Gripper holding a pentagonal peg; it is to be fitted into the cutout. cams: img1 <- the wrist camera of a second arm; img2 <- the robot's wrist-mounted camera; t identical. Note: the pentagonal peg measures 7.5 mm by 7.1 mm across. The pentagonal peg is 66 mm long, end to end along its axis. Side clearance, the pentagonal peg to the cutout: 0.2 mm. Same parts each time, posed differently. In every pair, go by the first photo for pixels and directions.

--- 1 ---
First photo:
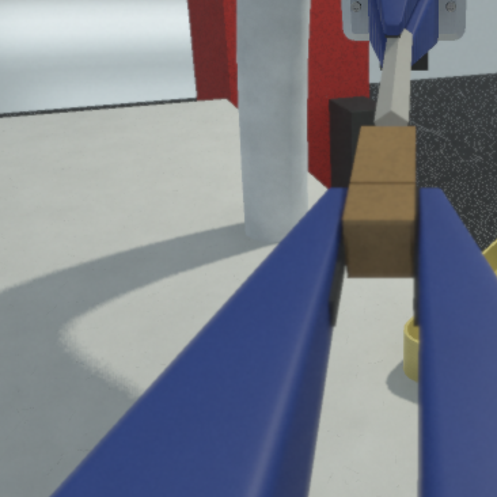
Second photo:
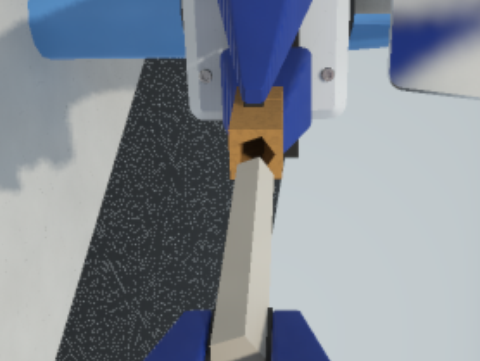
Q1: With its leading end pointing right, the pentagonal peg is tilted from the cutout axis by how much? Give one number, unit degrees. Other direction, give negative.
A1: 0
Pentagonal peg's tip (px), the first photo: (391, 126)

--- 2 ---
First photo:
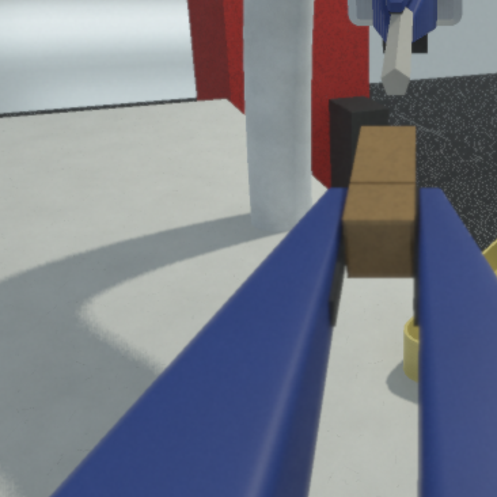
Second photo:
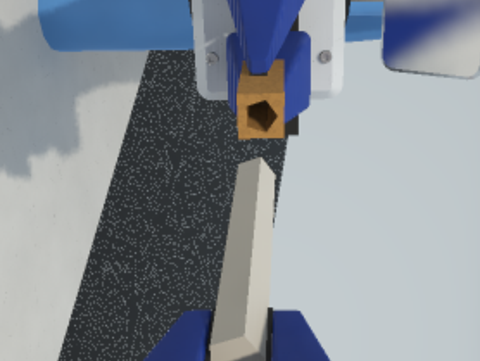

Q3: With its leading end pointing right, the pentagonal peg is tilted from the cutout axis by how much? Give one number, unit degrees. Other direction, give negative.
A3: 0
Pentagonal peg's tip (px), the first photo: (395, 83)
